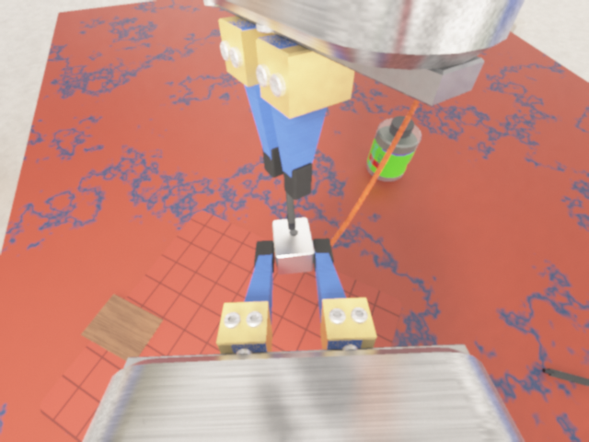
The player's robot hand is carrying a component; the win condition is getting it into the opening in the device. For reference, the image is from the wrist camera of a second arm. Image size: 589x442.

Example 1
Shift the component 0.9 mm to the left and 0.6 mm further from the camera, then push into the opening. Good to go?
Not yet. That move goes the wrong way. Tilt the component's rear end 3° to the right and 19° nearer to the camera, pivoting on its tip. Shift the component 0.9 mm to the right and 0.6 mm further from the camera. Then guide it straight in.
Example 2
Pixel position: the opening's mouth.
(293, 232)
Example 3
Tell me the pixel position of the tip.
(292, 228)
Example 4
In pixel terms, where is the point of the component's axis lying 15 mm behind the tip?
(289, 201)
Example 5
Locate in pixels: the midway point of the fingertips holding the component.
(286, 180)
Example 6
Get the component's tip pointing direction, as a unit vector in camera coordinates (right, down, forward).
[0.06, 0.88, 0.47]
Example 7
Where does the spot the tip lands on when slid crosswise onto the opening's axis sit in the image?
(293, 227)
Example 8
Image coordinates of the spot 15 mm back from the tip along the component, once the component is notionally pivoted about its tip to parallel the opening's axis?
(291, 207)
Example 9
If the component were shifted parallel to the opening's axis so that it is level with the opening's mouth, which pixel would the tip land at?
(292, 233)
